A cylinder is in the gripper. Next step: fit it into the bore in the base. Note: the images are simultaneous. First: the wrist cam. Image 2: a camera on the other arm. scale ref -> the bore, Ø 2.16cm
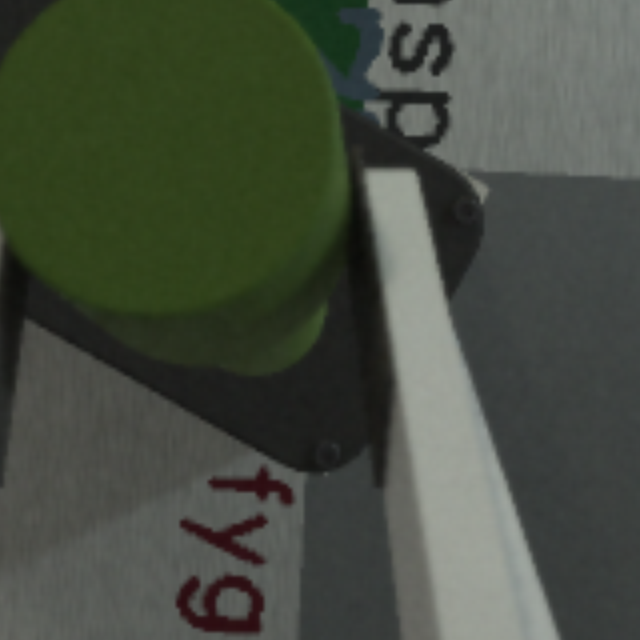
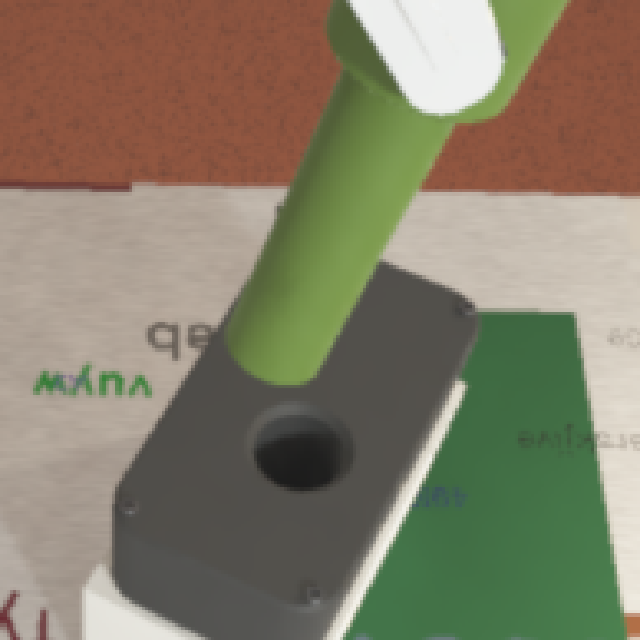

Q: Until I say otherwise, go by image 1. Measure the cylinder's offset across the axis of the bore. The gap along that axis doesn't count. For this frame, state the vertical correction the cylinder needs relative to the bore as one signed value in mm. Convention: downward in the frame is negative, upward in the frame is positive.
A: +12.0 mm
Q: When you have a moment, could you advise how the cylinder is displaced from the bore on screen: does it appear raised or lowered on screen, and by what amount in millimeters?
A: Lowered, 12.0 mm
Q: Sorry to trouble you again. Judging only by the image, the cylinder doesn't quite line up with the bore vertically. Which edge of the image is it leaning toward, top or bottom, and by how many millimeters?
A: Bottom, 12.0 mm
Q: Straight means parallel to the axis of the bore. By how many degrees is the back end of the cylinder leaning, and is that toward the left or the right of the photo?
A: 7°, toward the left.
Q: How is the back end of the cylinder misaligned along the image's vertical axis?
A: Tilted up
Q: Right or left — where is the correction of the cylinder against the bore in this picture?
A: Left
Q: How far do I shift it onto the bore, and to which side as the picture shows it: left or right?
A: 2.3 mm to the left
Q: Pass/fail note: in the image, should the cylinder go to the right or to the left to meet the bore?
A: To the left
